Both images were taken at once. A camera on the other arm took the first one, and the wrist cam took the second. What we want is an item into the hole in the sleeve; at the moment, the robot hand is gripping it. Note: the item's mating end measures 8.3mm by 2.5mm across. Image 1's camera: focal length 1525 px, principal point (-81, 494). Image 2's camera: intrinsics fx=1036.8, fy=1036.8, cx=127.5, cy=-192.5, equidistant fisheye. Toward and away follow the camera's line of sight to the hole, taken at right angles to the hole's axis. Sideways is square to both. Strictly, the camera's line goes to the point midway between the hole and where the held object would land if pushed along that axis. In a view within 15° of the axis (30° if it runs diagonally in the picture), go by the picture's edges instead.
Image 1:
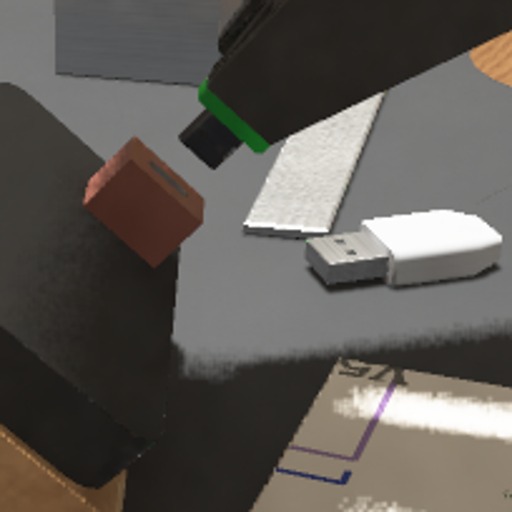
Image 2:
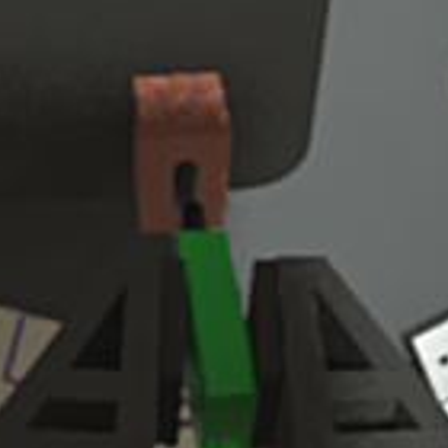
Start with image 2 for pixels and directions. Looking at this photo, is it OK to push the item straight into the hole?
Yes. It's lined up and straight, so guide it straight in.
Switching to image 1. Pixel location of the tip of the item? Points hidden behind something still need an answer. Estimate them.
(196, 153)
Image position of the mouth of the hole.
(168, 179)
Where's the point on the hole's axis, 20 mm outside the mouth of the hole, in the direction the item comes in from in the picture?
(260, 91)
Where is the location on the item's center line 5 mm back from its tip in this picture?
(218, 131)
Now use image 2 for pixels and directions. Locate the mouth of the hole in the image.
(185, 185)
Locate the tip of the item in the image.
(191, 224)
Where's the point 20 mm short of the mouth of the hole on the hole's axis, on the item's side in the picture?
(207, 319)
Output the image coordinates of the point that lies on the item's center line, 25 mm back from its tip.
(223, 406)
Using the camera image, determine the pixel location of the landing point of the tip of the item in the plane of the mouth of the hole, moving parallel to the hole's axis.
(184, 186)
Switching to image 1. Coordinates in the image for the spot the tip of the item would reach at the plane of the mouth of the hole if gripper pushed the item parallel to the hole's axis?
(168, 179)
